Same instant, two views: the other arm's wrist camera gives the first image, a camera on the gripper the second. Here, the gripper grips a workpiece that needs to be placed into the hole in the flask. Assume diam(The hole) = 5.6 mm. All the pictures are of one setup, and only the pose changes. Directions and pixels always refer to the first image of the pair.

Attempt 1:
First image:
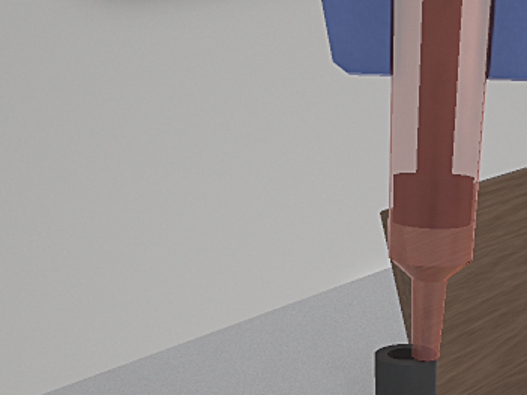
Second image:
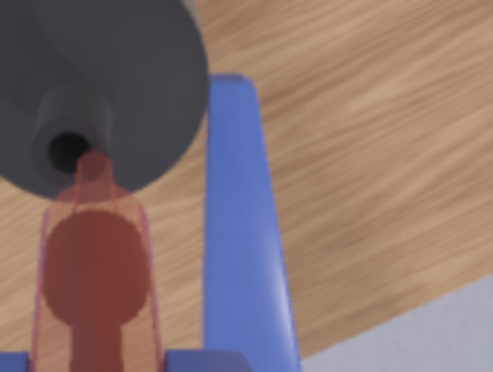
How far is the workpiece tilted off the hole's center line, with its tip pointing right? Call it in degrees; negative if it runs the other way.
-2

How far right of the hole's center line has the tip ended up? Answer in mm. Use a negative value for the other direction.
3

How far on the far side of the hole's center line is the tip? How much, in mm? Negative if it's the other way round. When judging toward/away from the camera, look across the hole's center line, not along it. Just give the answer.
-2

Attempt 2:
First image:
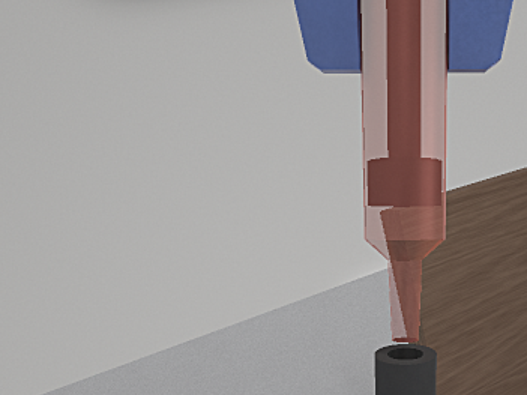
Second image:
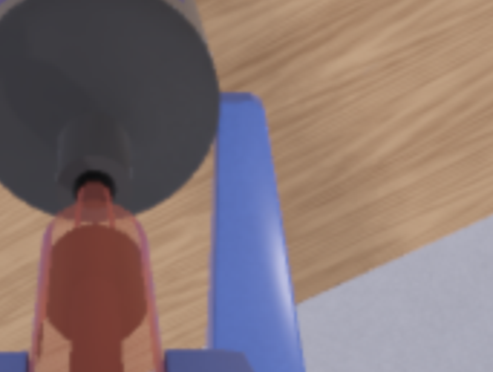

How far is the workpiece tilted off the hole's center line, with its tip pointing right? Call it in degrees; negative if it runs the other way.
0

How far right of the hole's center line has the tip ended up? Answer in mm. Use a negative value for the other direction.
0

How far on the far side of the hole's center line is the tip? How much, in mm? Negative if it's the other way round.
0

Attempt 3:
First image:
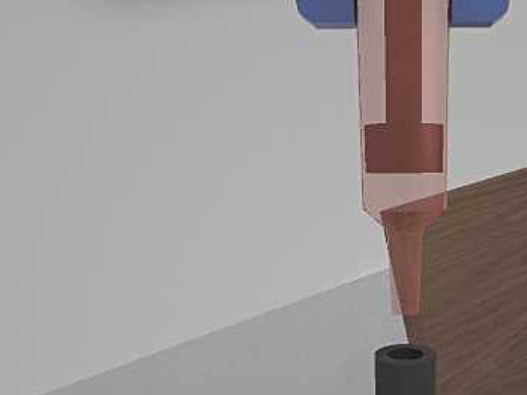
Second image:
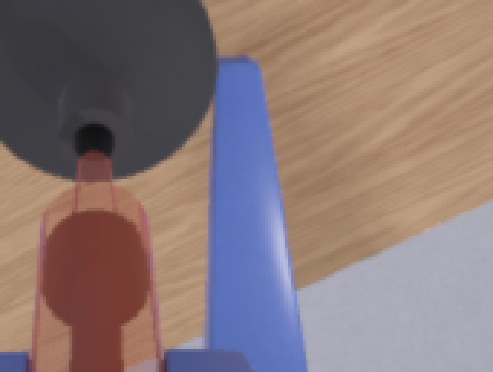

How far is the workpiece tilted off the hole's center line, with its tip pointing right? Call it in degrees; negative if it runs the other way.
0

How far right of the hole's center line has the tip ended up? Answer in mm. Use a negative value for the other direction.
0

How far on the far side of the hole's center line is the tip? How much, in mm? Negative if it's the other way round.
0

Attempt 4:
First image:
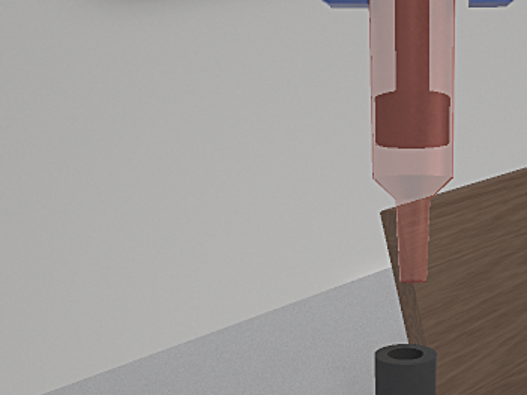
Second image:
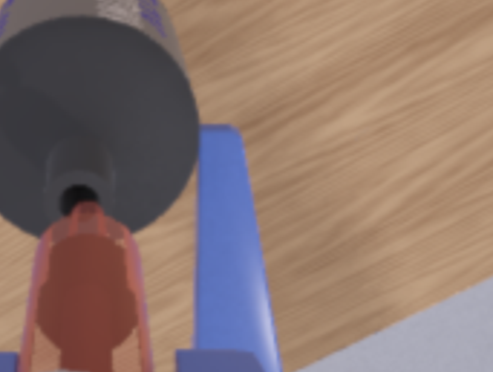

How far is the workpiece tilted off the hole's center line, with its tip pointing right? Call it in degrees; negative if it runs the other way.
0

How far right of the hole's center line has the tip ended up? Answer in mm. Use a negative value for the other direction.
1

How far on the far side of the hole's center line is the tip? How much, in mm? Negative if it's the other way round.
3

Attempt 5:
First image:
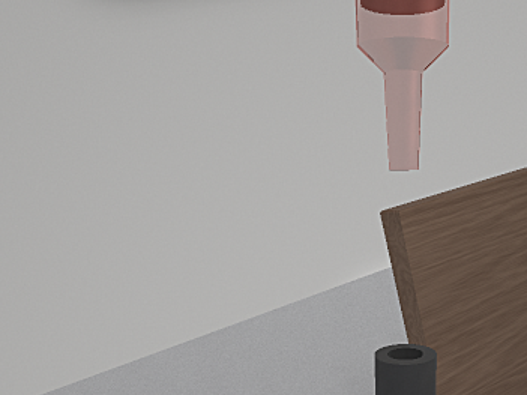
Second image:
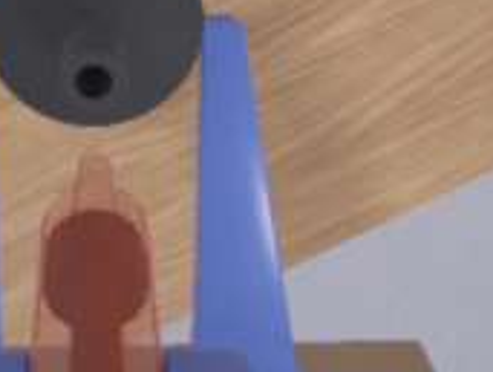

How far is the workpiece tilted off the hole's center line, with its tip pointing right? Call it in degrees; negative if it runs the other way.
0

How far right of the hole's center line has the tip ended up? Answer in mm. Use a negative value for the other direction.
0

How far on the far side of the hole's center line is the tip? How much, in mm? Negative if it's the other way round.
0
